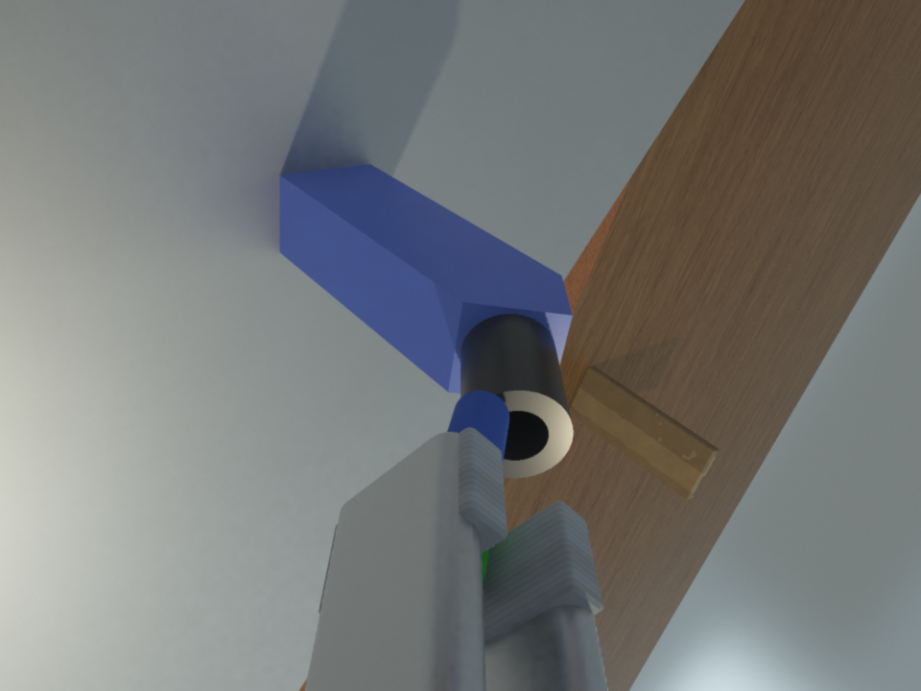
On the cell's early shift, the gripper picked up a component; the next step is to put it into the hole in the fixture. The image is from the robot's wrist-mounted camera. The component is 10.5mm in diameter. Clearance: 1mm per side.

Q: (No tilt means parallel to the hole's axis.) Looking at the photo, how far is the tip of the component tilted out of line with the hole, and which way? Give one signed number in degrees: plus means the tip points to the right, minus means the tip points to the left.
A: 7°
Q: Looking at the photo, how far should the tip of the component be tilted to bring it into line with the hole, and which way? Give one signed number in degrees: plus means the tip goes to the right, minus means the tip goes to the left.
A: -7°
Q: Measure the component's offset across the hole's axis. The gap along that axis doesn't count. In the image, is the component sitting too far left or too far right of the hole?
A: Left
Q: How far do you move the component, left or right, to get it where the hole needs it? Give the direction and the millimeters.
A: 6.3 mm right
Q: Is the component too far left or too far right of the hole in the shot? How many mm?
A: Left, 6.3 mm
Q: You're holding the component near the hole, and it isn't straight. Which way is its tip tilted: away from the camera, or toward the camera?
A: away
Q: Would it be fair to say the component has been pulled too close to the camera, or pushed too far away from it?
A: pulled
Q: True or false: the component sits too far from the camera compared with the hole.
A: False
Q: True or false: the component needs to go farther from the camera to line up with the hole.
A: True
